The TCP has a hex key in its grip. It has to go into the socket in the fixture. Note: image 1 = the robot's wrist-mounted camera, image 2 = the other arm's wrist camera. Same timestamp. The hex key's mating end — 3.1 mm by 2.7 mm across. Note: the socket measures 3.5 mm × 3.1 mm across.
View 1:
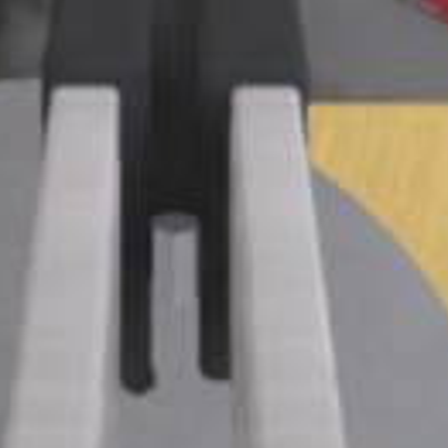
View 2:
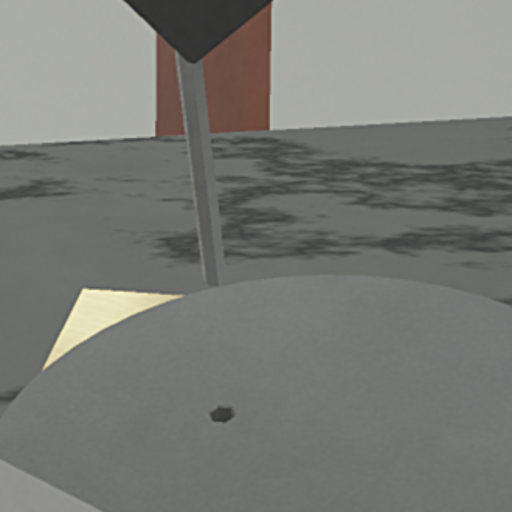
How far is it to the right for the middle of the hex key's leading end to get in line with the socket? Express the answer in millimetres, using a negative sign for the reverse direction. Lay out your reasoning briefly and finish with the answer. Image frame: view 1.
Tip at [175, 292], socket at [137, 377]
Gap along the axis ≈ 20.3 mm
Pushed straight in, it lands at [175, 380]
Its miss has a component of 37.1 px to the right
Scale that way ≈ 10.83 px/mm
Offset = 37.1 / 10.83 = 3.4 mm
Answer: -3.4
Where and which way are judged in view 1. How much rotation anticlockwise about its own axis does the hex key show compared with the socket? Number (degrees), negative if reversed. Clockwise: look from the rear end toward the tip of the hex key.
0
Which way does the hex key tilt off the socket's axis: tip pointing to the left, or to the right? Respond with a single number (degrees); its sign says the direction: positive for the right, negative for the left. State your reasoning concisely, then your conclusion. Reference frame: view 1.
Tip at [175, 292]
30 mm back along its center line: [175, 130]
If it were straight, that would be at [175, 130]
The difference has a component of 0.0 px to the left
At about 13.46 px/mm, that's 0.0 / 13.46 = 0.0 mm
Its rear end leans asin(0.0 / 30) = 0° that way
Answer: 0
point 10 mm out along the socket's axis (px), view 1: [136, 335]
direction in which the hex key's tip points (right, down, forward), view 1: [0.00, 0.57, 0.82]
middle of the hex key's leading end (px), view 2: [215, 281]
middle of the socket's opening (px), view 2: [221, 413]
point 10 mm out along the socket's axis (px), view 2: [214, 357]
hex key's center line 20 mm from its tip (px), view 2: [199, 151]
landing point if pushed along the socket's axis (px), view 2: [229, 397]
